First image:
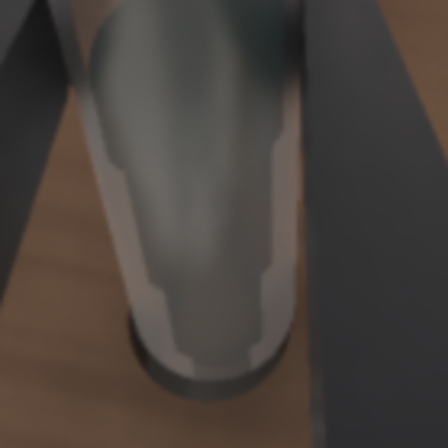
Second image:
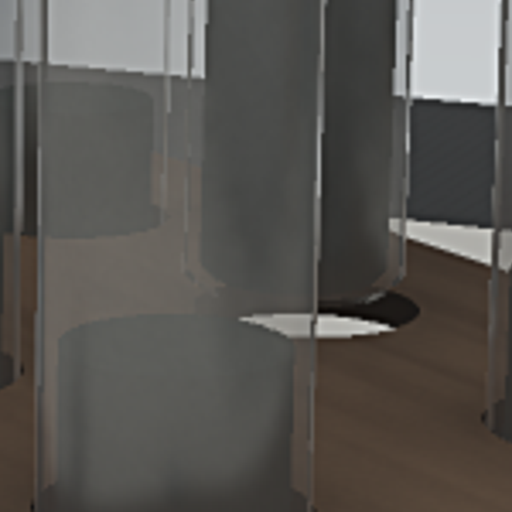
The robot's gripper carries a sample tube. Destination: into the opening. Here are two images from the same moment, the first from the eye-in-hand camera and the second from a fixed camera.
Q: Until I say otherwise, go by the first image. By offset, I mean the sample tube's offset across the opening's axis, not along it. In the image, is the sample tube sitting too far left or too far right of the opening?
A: Right
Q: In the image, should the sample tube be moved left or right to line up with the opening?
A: Left
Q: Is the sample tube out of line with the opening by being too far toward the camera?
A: No
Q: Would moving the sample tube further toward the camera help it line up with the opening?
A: Yes
